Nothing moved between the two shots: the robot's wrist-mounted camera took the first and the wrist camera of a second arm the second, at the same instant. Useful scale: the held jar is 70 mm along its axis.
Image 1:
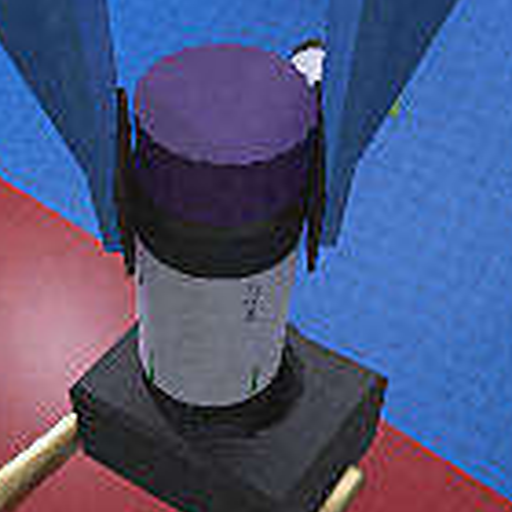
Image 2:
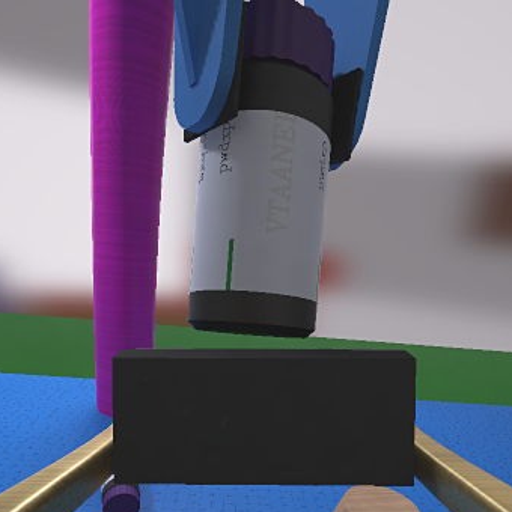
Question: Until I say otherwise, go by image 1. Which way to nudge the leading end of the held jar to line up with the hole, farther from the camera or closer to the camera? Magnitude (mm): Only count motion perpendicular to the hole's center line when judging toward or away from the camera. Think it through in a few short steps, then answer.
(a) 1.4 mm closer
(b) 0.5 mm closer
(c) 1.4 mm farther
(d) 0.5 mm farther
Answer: Image 1: leading end at (208, 372), hole at (226, 378)
Image 2: leading end at (250, 334), hole at (261, 348)
Let g be the gap along the axis, d the offset away from image 1's camera, and s the offset to the right in image 1
s ≈ -4.2 mm
In image 1 it looks 1.3 mm out along the axis: 0.65 g + 0.76 d + 0.01 s = 1.3
In image 2 it looks 3.7 mm out along the axis: 1.0 g + 0.01 d = 3.7
Solving: g = 3.7 mm, d = -1.4 mm
=> c

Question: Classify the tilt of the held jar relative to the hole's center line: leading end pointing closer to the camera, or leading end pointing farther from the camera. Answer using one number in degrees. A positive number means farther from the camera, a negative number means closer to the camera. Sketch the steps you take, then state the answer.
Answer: If it were straight, the held jar would be seen about 41° from end-on
It's seen about 38° from end-on
Its back end leans 41 - 38 = 3° closer to the camera, so its leading end points farther from the camera
=> 3

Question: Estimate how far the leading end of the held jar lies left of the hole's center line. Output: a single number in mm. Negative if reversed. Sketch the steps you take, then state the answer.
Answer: Leading end at (208, 372), hole at (226, 378)
Gap along the axis ≈ 3.7 mm
Pushed straight in, it lands at (209, 383)
Its miss has a component of 17.7 px left
Scale that way ≈ 4.18 px/mm
Offset = 17.7 / 4.18 = 4.2 mm
=> 4.2

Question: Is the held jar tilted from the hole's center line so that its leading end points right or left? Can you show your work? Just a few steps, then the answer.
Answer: Leading end at (208, 372)
50 mm back along its center line: (219, 200)
If it were straight, that would be at (203, 191)
The difference has a component of 16.0 px right
At about 5.44 px/mm, that's 16.0 / 5.44 = 2.9 mm
Its back end leans asin(2.9 / 50) = 3° that way, so its leading end points left
=> Left
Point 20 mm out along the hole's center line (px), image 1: (226, 317)
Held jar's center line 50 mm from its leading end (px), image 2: (266, 132)
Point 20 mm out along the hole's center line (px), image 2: (261, 271)
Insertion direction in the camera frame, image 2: [0.00, 1.00, 0.04]
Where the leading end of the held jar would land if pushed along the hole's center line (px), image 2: (250, 348)

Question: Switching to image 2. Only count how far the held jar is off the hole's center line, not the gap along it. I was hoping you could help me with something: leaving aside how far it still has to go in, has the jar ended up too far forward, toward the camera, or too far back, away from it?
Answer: forward
